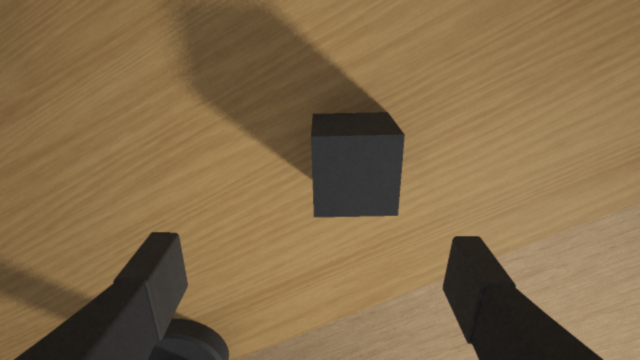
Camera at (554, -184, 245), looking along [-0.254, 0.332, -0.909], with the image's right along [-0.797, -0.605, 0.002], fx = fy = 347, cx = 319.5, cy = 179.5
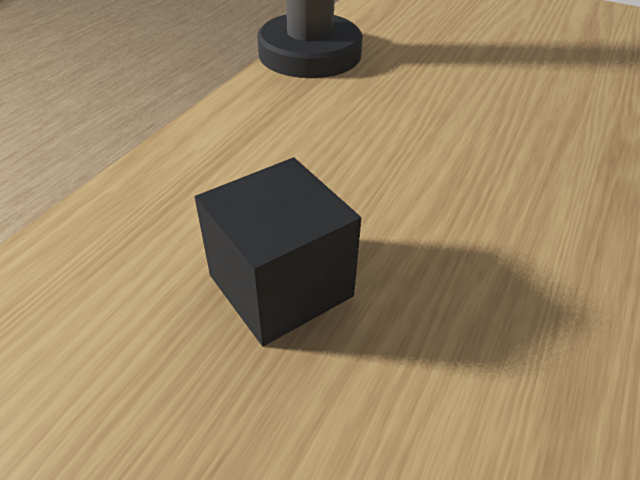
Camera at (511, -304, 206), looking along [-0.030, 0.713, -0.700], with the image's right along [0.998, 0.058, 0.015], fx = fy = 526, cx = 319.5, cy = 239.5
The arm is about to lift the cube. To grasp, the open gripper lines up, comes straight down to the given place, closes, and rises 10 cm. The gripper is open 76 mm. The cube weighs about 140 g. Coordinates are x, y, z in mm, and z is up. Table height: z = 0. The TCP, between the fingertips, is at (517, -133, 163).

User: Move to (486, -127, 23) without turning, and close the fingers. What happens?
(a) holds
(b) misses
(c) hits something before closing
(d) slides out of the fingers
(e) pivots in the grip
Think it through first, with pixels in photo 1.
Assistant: Open fingertips: (292, 159) and (403, 161)
Their height above the table: 23 mm
Way in: clear.
The fingers overlap it by 31 mm from their tips.
Width at the pads: 53 mm
Once gripped, the pads press on it head-on.
Weight: about 140 g
Center of mass: (352, 161), 1 mm horizontally from the middle of where it's gripped
The pads can hold that.
Answer: a

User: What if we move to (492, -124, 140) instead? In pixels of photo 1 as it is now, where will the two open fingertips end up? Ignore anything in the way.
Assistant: (254, 269) and (455, 271)

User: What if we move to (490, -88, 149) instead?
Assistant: (204, 346) and (399, 348)

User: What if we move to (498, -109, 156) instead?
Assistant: (207, 319) and (428, 322)

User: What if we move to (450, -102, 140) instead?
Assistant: (309, 347) and (485, 349)

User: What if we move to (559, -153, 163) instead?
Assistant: (67, 120) and (384, 125)

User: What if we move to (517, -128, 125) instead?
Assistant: (213, 205) and (406, 208)

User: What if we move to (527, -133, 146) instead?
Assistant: (175, 212) and (408, 215)
